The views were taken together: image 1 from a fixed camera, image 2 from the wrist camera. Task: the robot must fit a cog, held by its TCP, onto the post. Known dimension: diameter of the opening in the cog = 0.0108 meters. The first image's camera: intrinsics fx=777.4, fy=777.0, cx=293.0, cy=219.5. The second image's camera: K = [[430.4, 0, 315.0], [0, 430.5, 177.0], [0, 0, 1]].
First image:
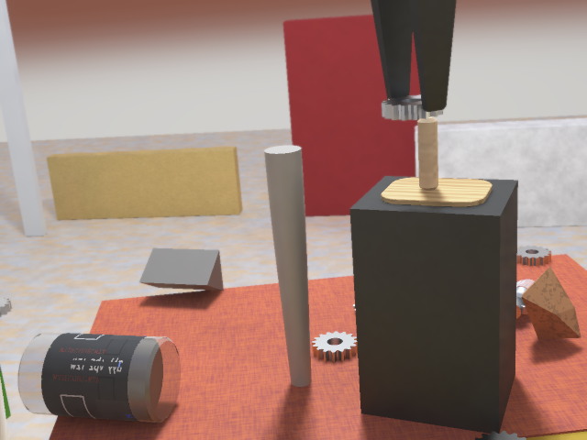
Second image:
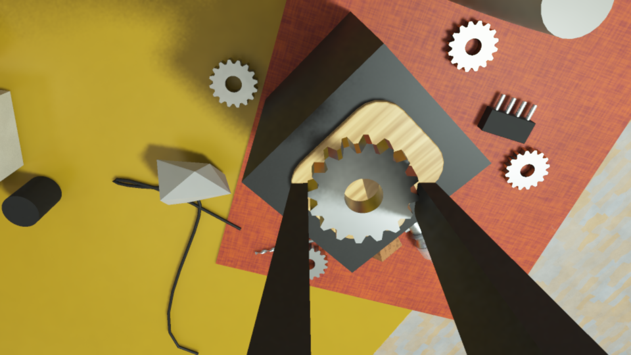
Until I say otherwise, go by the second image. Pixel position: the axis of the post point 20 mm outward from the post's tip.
(403, 258)
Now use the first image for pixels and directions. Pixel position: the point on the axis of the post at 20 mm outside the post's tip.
(426, 79)
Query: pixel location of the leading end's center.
(412, 114)
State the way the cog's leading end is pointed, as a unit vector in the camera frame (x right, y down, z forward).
[0.09, 0.95, 0.31]
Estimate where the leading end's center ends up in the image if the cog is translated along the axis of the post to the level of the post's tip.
(412, 124)
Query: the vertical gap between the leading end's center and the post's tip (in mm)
5.0
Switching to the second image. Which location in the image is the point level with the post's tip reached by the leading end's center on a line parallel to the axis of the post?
(358, 177)
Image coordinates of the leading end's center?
(360, 184)
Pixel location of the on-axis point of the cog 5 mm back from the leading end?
(362, 192)
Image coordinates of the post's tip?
(390, 220)
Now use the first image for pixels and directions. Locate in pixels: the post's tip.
(427, 117)
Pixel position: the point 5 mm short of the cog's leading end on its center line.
(412, 104)
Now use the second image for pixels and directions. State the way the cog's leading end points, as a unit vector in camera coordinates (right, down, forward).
[-0.02, -0.43, 0.90]
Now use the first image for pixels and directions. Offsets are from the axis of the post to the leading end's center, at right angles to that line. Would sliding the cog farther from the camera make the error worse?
No
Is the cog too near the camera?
Yes
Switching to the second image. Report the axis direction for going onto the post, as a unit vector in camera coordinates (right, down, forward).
[-0.02, -0.44, 0.90]
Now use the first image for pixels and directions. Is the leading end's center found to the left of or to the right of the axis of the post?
Left
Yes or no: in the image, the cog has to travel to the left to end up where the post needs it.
No
